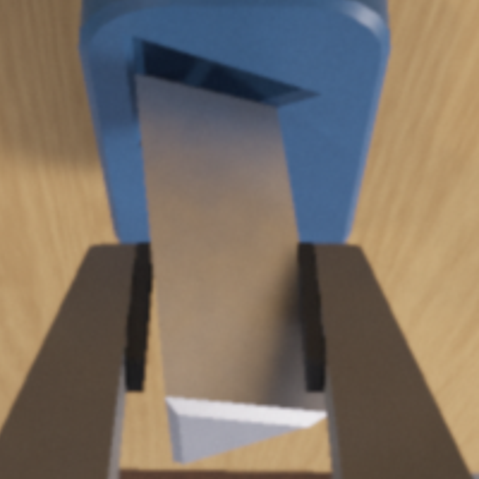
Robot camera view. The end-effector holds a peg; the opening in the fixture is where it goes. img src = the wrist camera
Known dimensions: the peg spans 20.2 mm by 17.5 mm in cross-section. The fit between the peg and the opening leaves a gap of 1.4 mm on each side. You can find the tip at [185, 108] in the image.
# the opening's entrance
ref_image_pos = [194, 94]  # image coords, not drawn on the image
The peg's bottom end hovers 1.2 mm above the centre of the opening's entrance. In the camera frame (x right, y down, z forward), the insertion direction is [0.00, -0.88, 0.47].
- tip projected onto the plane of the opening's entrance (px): [185, 100]
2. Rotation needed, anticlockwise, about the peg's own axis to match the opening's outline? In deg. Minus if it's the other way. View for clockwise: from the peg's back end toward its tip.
0
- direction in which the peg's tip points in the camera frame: [-0.11, -0.84, 0.53]
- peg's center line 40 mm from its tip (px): [219, 405]
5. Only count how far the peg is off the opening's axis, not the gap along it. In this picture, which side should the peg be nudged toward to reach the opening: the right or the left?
It should be nudged toward the right.
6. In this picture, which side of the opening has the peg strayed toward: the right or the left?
It has strayed toward the left.
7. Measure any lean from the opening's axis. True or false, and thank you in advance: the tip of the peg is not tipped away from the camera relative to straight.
False
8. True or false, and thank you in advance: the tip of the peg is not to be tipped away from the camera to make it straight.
True
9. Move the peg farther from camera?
No
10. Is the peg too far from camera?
Yes
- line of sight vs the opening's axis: 59°
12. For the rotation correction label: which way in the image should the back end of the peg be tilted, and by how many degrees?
Left, 6°
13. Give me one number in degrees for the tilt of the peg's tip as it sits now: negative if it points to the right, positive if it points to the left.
+6°
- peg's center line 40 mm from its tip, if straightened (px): [179, 416]
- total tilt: 8°
